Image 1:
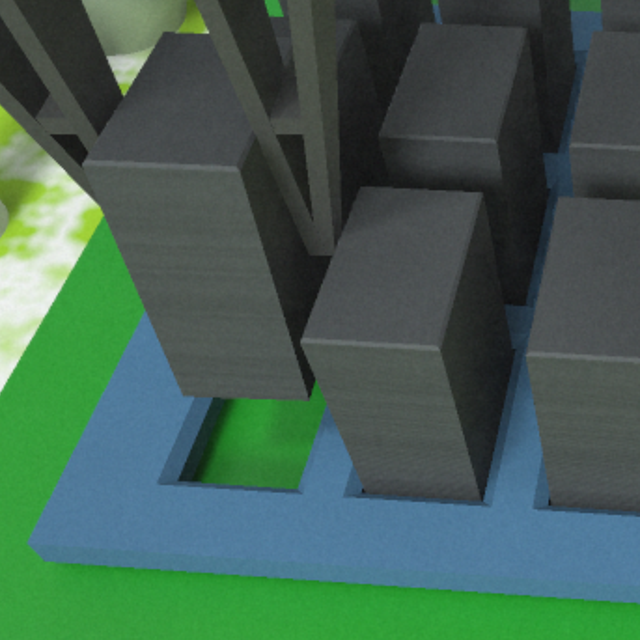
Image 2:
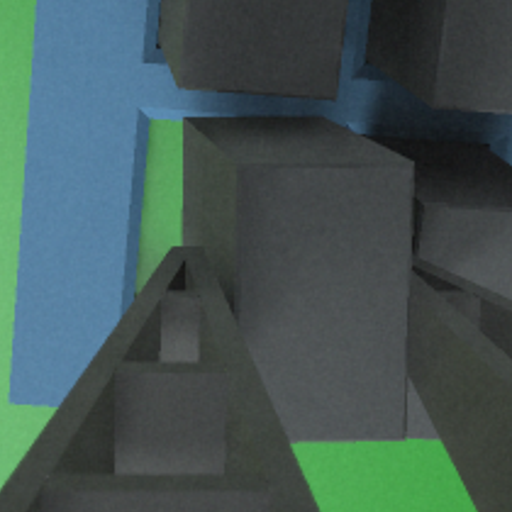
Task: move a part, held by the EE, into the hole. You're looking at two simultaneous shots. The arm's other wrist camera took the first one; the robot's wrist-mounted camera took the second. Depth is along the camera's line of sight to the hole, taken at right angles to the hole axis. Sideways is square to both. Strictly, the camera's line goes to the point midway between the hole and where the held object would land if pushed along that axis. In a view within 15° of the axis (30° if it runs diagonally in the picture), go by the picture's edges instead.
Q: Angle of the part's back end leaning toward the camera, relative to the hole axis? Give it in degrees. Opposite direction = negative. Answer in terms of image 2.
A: 3

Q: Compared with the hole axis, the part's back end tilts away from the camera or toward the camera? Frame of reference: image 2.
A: Toward

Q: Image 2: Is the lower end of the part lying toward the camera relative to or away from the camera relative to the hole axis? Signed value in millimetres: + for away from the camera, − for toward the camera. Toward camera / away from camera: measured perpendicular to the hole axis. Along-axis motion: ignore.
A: -2.4

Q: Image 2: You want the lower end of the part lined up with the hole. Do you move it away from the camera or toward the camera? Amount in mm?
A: Away, 2.4 mm

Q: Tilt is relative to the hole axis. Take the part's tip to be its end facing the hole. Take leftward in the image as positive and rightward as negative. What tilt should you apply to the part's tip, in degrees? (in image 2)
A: -5°

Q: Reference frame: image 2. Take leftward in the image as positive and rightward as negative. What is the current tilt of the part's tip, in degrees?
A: 5°

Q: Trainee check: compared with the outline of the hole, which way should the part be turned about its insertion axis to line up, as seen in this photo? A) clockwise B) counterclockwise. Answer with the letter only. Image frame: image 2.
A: A

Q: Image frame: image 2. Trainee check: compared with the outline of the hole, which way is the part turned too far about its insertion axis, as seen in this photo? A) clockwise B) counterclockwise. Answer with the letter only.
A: B
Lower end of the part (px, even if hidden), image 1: (272,329)
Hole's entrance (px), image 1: (264,399)
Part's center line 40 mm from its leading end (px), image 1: (207,123)
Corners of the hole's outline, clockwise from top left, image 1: (237,325), (346,331), (294,482), (172,474)
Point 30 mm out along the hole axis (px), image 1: (202,280)
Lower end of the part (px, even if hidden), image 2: (249,225)
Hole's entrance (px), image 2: (208,230)
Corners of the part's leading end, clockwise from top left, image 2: (185,119), (316,118), (312,329), (184,331)
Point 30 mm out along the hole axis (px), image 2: (229,293)
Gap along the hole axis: 13.5 mm
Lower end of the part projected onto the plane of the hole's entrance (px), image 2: (239,201)
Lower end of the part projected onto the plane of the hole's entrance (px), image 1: (295,379)

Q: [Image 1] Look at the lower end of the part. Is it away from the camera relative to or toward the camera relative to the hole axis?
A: Away
